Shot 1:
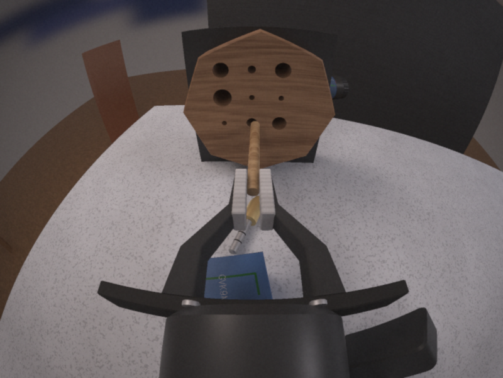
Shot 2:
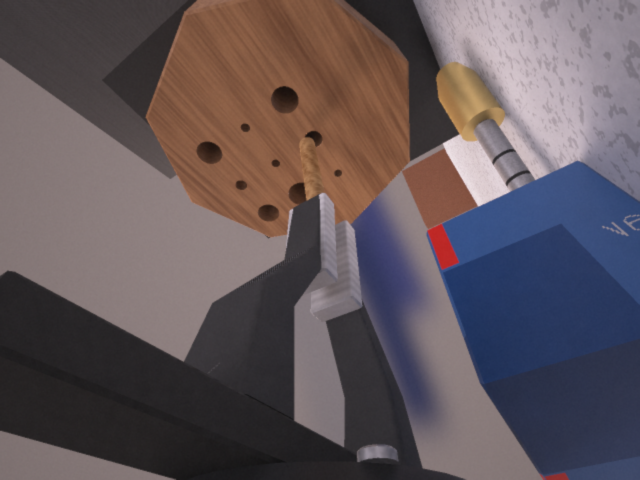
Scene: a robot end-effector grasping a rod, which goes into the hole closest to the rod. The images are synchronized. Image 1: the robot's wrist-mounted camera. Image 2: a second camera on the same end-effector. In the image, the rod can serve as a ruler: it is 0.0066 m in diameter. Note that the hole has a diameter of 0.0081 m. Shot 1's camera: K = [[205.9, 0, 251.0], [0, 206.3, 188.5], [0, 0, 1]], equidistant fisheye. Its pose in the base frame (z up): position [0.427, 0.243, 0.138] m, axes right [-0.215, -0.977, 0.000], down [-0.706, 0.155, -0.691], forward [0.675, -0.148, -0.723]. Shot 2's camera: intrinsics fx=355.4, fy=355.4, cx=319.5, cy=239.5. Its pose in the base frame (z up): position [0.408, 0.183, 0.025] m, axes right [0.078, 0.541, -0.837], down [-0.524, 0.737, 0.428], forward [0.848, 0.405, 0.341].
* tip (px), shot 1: (255, 124)
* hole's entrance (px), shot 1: (251, 122)
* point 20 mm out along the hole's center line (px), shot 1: (251, 136)
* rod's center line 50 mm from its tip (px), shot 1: (253, 172)
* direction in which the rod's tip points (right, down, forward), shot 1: [0.03, -0.76, 0.65]
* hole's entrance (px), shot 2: (313, 139)
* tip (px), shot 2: (307, 144)
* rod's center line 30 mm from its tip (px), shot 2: (313, 182)
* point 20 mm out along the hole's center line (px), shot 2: (315, 163)
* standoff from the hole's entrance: 6.6 mm
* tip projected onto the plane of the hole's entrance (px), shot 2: (306, 137)
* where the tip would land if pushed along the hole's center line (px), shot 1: (255, 120)

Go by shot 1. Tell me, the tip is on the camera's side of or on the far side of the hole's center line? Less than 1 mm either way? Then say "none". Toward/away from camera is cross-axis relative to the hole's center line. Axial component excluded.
camera's side

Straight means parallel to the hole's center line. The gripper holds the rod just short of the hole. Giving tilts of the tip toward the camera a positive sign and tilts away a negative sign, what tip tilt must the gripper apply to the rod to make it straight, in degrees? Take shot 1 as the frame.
-3°

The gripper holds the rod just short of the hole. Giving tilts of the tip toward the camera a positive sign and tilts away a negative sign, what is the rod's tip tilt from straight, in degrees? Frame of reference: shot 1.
+3°

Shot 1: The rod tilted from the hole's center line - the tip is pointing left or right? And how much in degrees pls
right, 1°

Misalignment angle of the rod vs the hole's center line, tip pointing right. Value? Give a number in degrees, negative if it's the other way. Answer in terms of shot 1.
+1
